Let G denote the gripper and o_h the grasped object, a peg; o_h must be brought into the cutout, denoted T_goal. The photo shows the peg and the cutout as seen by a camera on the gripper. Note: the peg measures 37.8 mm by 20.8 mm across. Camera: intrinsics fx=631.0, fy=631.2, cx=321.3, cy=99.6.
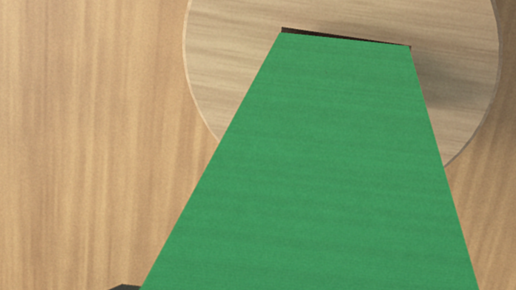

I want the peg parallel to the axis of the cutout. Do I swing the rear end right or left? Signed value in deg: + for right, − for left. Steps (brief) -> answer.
Tip at [340, 73]
50 mm back along its center line: [333, 137]
If it were straight, that would be at [322, 136]
The difference has a component of 10.9 px right
At about 4.51 px/mm, that's 10.9 / 4.51 = 2.4 mm
Its rear end leans asin(2.4 / 50) = 3° that way, so its tip points left
Answer: -3
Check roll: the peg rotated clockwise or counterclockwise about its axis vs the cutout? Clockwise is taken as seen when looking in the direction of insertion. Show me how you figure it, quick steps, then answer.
Across its tip, its midline runs from [276, 66] to [403, 80]
Matched to the cutout, that would run from [277, 64] to [403, 81]
So it's rolled about 2° counterclockwise
Answer: counterclockwise
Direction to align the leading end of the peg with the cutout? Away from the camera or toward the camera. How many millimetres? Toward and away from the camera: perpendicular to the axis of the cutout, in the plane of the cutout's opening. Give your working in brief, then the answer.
Tip at [340, 73], cutout at [341, 71]
Gap along the axis ≈ 6.2 mm
Pushed straight in, it lands at [341, 67]
Its miss has a component of 4.1 px toward the camera
Scale that way ≈ 3.14 px/mm
Offset = 4.1 / 3.14 = 1.3 mm
Answer: away, 1.3 mm
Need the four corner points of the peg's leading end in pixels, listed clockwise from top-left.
[279, 32], [408, 46], [398, 112], [274, 99]
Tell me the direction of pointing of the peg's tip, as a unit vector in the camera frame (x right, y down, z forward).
[0.06, -0.33, 0.94]
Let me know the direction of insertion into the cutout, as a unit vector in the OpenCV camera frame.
[0.11, -0.32, 0.94]
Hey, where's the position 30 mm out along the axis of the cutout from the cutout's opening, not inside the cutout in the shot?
[332, 103]
